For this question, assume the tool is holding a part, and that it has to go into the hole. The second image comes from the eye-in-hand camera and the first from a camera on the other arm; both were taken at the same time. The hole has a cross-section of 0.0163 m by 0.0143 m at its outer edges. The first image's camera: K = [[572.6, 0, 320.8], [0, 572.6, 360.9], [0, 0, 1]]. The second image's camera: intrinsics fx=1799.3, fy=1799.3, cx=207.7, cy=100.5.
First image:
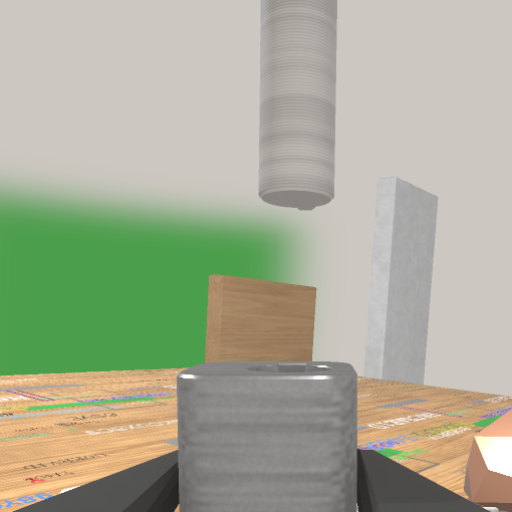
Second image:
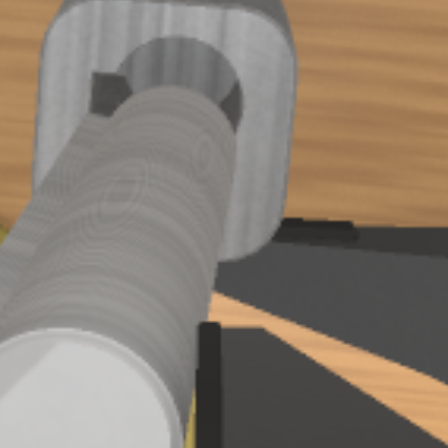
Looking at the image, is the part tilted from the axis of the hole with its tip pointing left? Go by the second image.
no
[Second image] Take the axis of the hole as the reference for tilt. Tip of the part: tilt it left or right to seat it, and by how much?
Left by 3°
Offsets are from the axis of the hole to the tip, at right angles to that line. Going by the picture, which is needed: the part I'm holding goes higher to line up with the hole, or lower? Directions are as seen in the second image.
lower
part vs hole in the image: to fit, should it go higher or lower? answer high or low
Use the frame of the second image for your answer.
low
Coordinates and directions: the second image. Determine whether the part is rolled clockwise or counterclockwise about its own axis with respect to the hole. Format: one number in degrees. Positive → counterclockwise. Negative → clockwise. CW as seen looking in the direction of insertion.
-10
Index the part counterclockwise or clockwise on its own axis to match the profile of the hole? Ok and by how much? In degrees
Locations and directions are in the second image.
counterclockwise, 10°
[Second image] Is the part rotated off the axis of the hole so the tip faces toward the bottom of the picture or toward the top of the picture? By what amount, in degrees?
down, 1°
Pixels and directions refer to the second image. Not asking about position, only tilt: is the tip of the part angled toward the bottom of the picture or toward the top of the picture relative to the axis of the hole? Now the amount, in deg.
down, 1°
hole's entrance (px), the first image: (289, 368)
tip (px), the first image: (296, 199)
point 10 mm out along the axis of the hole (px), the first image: (289, 308)
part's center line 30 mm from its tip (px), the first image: (298, 14)
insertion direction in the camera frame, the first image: [0.00, 1.00, 0.08]
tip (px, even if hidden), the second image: (169, 150)
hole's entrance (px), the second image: (176, 103)
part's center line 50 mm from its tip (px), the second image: (111, 310)
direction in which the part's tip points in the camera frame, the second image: [0.05, -0.18, 0.98]
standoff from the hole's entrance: 28 mm
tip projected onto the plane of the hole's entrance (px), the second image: (177, 91)
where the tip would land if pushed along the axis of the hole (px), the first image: (296, 368)
